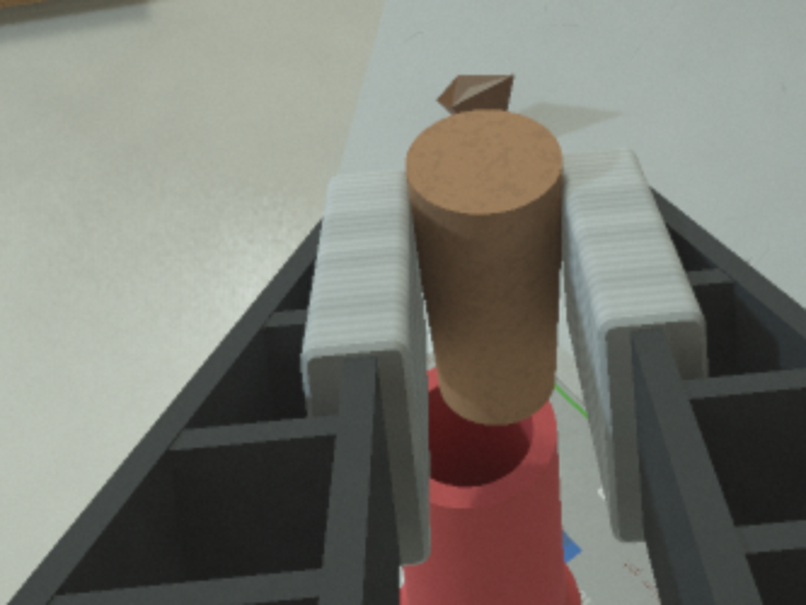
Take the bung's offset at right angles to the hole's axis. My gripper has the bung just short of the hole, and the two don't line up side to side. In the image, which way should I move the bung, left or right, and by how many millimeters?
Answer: Left, 4 mm

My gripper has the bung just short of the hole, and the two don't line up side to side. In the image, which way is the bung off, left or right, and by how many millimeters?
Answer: Right, 4 mm

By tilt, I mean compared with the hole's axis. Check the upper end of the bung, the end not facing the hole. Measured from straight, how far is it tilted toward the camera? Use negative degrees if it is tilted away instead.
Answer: -2°

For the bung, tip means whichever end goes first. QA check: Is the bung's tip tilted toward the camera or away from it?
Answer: The tip is tilted 2° toward the camera.
